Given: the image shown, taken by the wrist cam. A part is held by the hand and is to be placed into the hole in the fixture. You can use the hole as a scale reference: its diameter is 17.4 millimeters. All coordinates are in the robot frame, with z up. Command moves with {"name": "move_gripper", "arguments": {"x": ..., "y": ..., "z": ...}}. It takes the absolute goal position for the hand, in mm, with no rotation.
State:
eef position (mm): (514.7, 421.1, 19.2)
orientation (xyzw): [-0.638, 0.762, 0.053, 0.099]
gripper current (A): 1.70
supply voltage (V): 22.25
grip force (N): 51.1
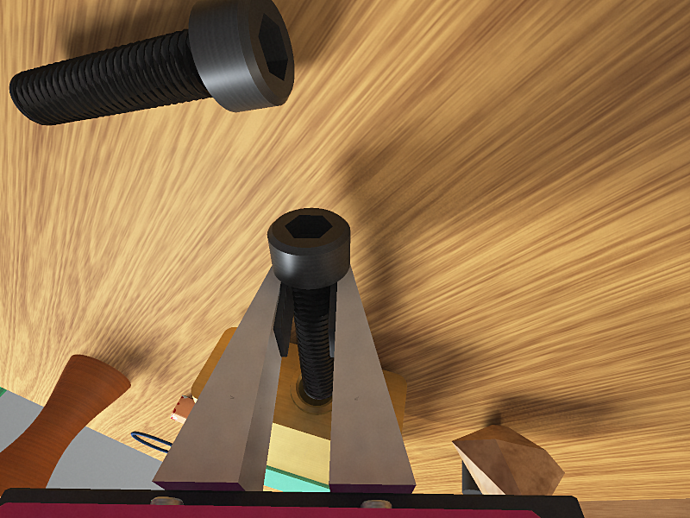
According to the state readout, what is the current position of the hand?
(514.7, 421.1, 19.2)
